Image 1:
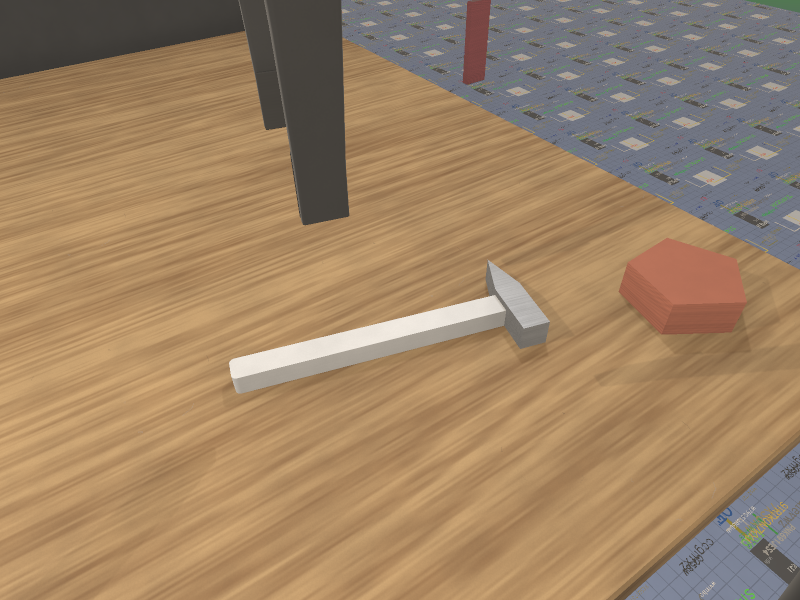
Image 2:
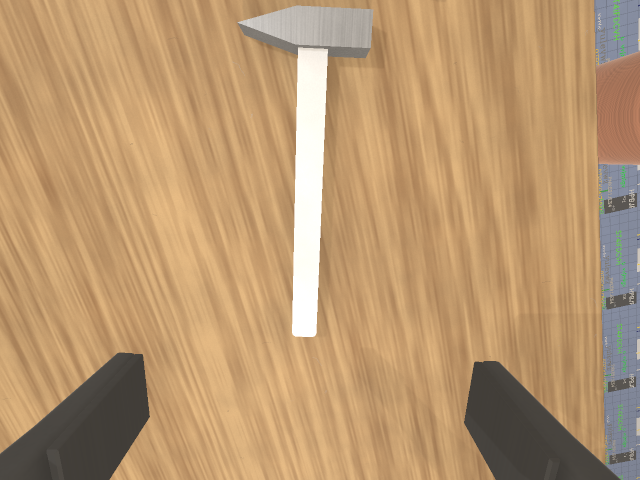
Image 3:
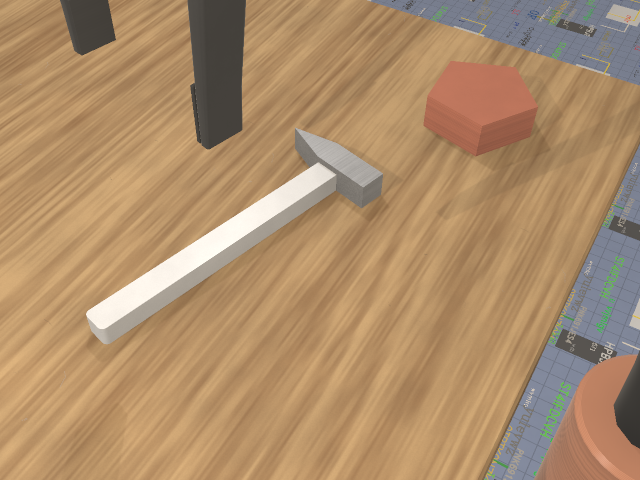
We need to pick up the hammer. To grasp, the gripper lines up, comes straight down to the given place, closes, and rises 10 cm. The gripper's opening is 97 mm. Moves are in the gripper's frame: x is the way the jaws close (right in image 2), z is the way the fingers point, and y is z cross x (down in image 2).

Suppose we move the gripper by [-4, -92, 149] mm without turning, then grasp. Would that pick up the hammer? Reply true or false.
true
